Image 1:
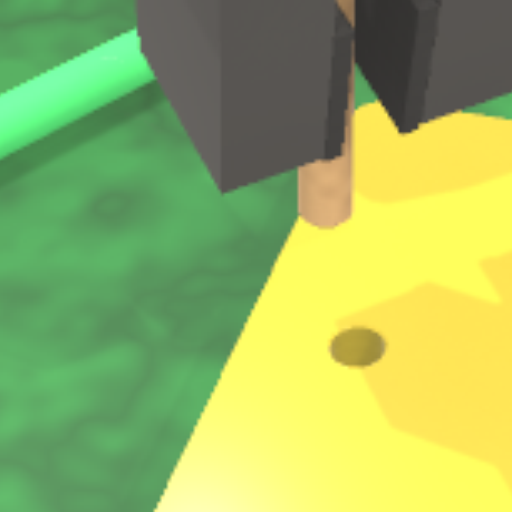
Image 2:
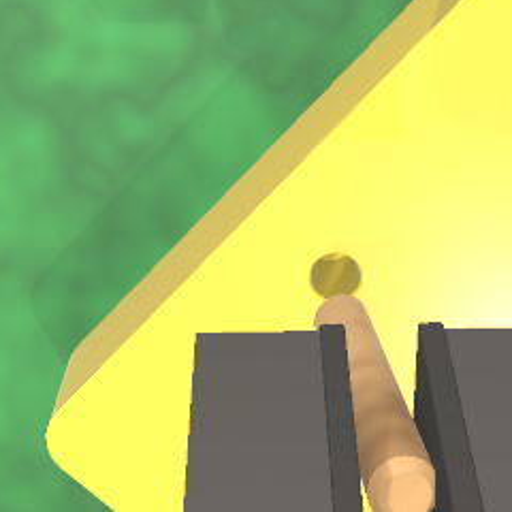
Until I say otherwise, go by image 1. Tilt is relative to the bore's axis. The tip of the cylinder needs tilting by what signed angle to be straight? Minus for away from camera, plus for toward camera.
-5.6°

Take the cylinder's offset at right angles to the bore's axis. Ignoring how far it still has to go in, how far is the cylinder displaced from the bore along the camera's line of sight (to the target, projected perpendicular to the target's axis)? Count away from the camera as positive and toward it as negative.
+4 mm

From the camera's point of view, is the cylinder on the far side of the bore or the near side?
The far side

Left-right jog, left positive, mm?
-2 mm

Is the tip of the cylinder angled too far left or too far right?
Too far left

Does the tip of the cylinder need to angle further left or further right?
Further right
